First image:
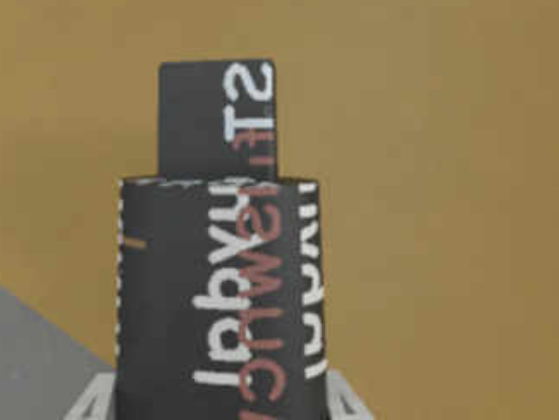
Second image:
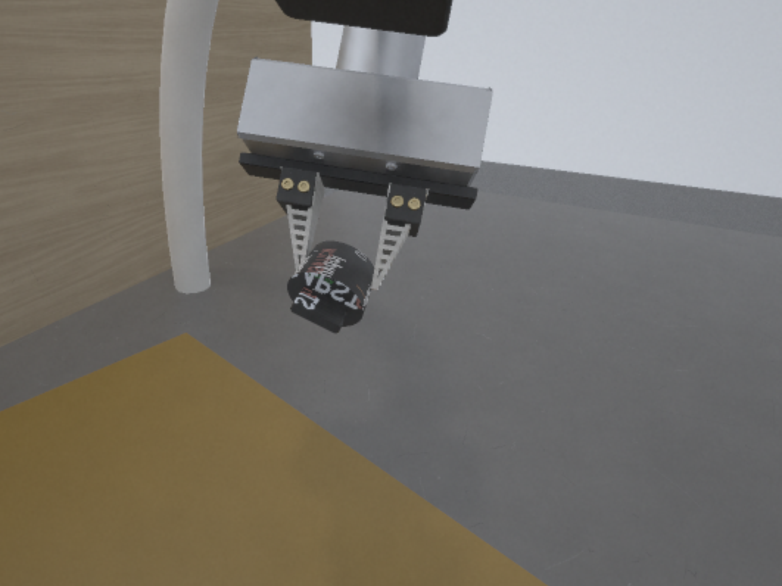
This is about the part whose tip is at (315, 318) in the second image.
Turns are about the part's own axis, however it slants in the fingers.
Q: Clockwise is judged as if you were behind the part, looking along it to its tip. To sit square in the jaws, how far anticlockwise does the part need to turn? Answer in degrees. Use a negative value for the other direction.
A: -17.7

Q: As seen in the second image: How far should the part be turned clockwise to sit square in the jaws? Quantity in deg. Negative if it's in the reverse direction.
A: -17.7

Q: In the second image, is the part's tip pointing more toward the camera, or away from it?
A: toward
